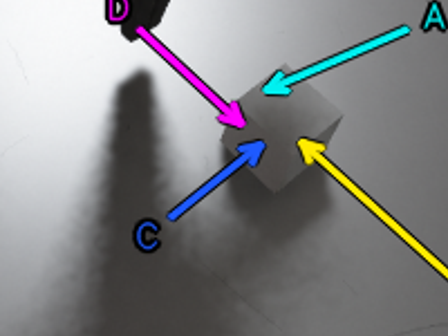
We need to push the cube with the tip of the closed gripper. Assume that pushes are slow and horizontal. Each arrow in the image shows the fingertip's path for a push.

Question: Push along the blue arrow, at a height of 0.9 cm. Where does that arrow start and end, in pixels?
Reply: From [171, 216] to [260, 144]

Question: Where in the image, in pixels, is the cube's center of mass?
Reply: [280, 128]

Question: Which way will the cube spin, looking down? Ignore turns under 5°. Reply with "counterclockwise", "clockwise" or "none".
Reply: none
